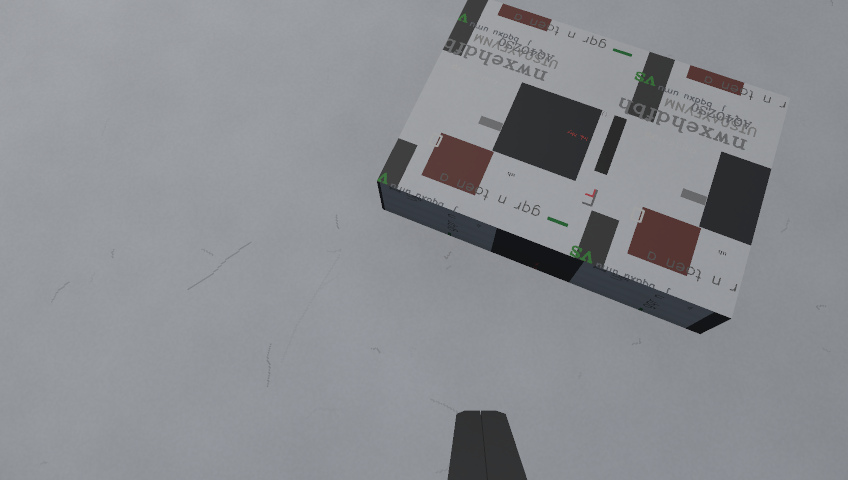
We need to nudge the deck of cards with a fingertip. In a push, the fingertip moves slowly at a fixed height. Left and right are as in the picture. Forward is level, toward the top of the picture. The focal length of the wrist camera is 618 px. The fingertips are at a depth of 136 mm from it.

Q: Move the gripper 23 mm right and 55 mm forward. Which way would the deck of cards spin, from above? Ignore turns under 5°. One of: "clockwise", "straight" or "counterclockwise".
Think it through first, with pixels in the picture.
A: The push goes from (480, 419) to (564, 192).
In the picture, it goes mostly up.
The center of mass is at (579, 155). Projected to the push's height, it's at (582, 150).
The push's line passes through the center of mass.
Pushing up, through the center of mass, slides it with almost no turn.
Answer: straight

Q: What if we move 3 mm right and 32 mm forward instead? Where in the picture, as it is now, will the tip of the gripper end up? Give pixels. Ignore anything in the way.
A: (488, 280)

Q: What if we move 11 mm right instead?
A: (530, 419)

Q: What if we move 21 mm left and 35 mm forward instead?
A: (389, 268)
